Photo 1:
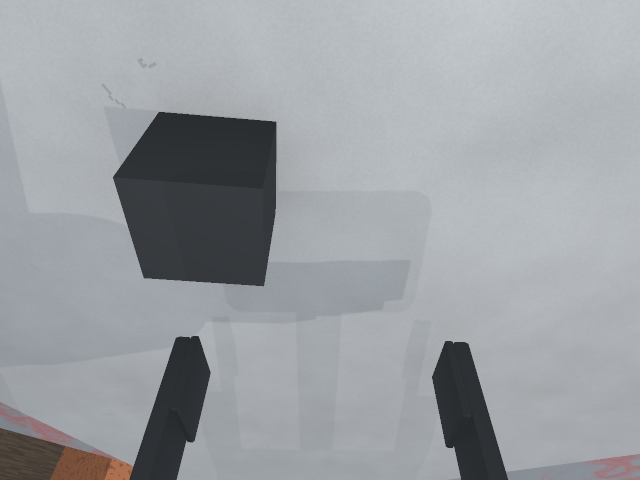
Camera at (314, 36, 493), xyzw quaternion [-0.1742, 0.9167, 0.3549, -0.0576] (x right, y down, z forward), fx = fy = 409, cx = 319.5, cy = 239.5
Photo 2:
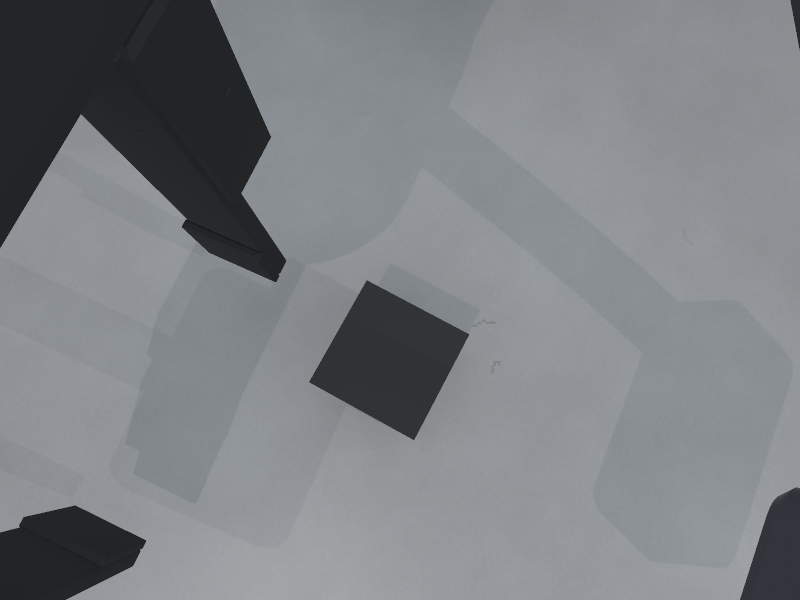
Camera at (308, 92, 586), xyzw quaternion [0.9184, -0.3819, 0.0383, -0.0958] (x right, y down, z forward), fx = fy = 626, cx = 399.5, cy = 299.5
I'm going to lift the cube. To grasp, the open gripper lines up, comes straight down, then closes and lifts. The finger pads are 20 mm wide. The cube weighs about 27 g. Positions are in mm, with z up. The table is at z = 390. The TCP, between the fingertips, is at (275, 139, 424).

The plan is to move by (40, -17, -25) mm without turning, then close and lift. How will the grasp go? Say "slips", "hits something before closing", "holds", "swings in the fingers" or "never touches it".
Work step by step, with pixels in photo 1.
Open fingertips: (103, 225) and (338, 229)
Their height above the table: 9 mm
Way in: clear.
The fingers overlap it by 22 mm from their tips.
Width at the pads: 31 mm
Once gripped, the pads press on it head-on.
Weight: about 27 g
Center of mass: (211, 198), 13 mm horizontally from the middle of where it's gripped
The pads can hold that.
Answer: holds
